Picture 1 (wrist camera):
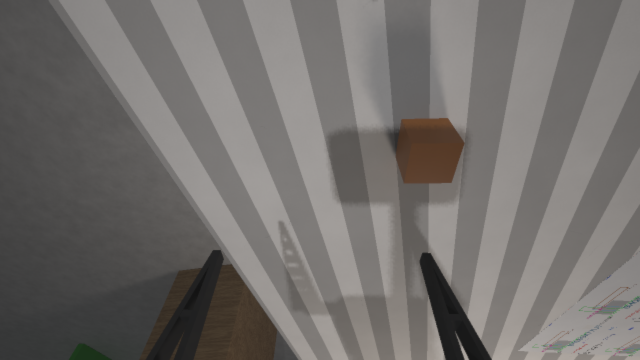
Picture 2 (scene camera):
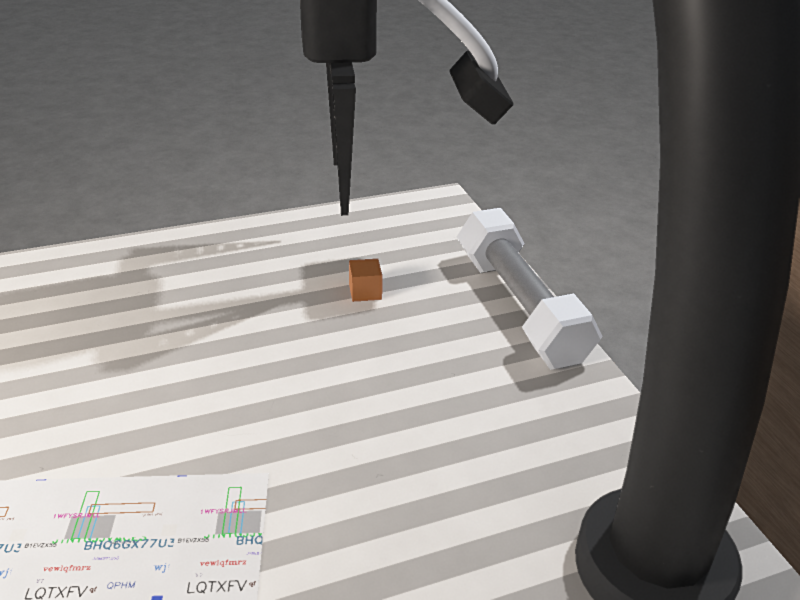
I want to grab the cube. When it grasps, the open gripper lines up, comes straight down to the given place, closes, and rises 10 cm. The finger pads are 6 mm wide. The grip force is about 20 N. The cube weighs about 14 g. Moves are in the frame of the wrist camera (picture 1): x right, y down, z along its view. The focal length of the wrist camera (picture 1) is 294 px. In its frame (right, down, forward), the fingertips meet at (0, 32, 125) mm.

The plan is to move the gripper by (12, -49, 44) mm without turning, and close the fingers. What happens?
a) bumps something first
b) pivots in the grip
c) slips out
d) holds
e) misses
a

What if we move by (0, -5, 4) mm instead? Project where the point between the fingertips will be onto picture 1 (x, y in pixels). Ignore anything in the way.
(321, 242)

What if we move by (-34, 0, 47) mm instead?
(262, 235)

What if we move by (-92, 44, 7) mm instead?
(115, 349)

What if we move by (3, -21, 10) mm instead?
(326, 204)

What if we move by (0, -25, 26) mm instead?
(320, 194)

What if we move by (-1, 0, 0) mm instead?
(317, 255)
